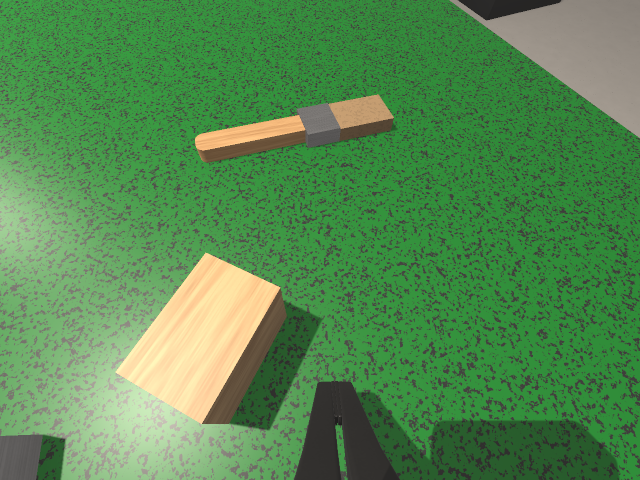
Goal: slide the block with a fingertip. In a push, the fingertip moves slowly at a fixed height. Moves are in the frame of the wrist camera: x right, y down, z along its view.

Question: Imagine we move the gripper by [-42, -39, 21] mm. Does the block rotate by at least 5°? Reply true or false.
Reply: true

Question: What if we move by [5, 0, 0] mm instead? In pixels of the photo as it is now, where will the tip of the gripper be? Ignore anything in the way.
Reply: [345, 385]

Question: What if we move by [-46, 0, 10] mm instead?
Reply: [231, 374]

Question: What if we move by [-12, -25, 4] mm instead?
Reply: [306, 323]
